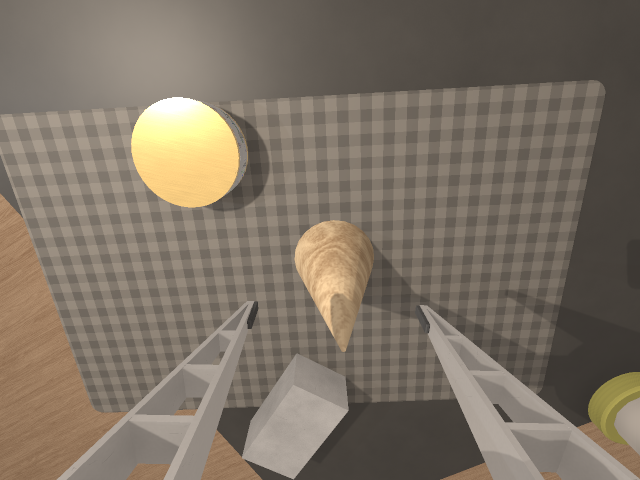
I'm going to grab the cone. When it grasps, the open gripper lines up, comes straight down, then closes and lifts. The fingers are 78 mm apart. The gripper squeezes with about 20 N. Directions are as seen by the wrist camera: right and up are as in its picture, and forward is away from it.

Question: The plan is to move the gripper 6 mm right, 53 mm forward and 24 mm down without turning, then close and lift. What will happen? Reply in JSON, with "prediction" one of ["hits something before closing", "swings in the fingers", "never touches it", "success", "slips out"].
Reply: {"prediction": "success"}

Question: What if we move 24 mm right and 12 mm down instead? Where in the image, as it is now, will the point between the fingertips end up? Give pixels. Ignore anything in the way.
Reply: (385, 331)

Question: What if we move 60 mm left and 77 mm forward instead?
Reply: (250, 285)

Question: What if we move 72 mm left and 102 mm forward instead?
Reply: (241, 281)

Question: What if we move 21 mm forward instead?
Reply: (334, 299)

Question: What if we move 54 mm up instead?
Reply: (336, 198)

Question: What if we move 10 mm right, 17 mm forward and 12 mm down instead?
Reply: (353, 322)

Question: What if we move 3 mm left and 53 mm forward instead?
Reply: (327, 290)

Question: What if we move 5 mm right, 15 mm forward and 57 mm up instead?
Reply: (344, 195)
